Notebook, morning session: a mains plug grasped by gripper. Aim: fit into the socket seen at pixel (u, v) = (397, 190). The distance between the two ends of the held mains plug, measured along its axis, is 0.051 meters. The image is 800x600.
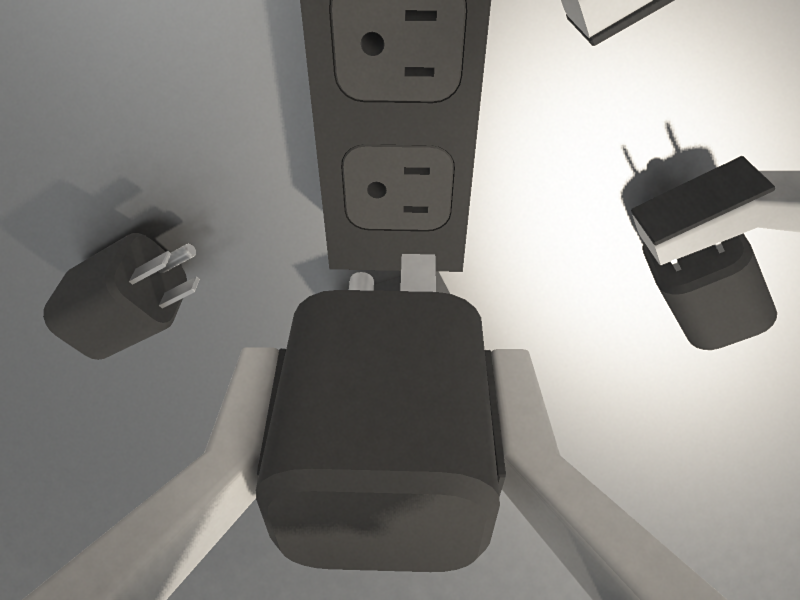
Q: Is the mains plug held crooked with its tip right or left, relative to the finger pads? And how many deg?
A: right, 1°

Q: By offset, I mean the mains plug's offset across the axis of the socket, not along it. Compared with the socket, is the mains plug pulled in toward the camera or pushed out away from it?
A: Pulled in

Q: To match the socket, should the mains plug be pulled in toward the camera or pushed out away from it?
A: Pushed out
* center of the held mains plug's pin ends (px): x=391, y=280
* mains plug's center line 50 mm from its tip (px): x=378, y=527
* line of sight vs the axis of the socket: 34°
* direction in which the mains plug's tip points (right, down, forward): [0.03, -0.70, 0.71]
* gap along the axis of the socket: 52.2 mm
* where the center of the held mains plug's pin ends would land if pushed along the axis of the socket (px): x=399, y=144
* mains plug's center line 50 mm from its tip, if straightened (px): x=378, y=527
